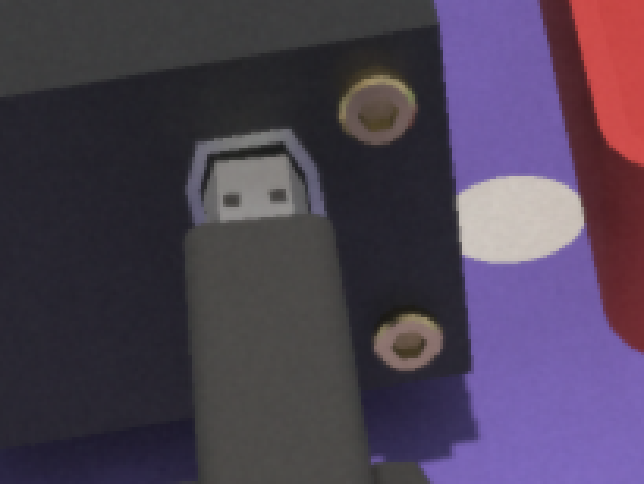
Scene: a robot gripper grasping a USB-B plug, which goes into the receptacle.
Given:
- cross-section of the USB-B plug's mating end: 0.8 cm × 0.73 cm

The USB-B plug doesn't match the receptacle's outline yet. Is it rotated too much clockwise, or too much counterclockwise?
It's rotated too much clockwise.
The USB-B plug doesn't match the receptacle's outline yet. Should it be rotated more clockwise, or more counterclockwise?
It should be rotated more counterclockwise.
